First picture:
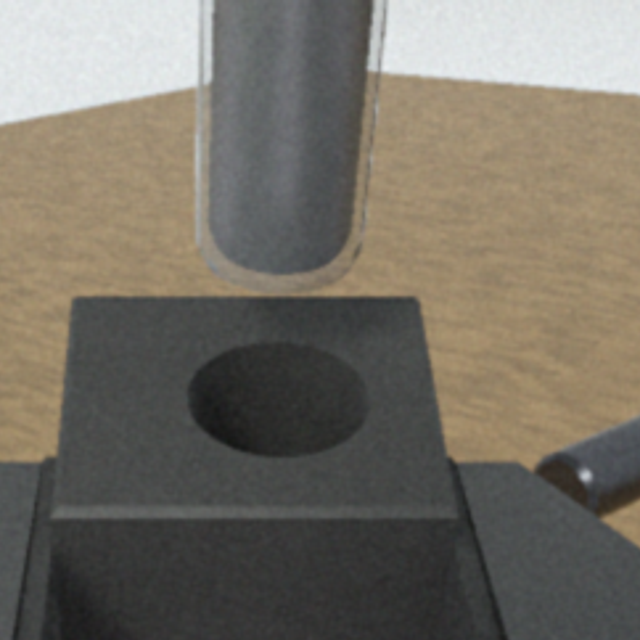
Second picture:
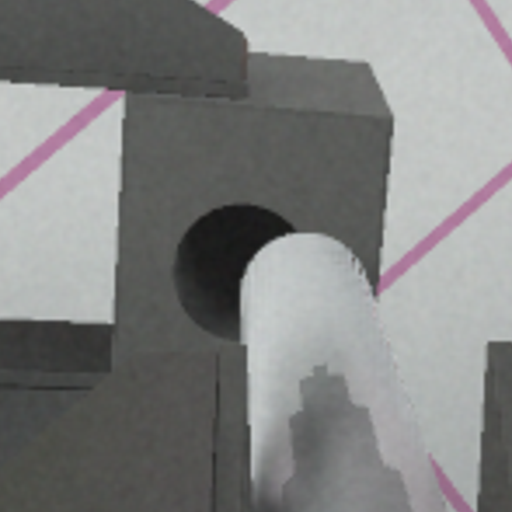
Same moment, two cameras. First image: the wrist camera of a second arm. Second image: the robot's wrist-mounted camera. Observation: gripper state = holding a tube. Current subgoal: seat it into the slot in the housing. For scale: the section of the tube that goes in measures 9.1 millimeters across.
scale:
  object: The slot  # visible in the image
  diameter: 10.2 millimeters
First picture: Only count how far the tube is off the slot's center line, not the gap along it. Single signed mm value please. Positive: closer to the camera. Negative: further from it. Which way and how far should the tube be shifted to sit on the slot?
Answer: 4.5
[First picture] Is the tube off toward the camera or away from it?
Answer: away
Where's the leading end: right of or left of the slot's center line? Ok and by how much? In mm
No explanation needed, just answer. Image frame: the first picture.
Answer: left, 0.4 mm
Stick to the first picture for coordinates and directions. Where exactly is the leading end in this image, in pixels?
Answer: (278,253)
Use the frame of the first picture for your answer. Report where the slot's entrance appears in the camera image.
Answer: (278,397)
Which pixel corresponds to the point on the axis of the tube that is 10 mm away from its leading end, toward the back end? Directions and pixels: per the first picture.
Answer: (288,74)
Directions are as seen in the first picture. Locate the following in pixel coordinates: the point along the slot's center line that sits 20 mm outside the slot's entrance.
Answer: (297,48)
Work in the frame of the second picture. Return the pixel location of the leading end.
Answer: (304,294)
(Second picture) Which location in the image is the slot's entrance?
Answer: (242,273)
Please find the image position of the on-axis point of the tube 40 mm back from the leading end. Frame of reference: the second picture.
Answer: (336,460)
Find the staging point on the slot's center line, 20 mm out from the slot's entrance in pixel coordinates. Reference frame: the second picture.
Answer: (235,332)
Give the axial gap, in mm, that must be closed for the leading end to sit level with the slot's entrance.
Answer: 6.3 mm
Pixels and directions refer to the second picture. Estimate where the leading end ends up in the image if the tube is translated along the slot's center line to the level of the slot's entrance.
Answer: (303,277)
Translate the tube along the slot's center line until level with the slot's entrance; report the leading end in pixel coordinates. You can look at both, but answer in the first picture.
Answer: (273,348)
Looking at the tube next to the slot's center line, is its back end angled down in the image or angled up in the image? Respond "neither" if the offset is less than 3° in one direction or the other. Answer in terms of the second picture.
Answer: neither
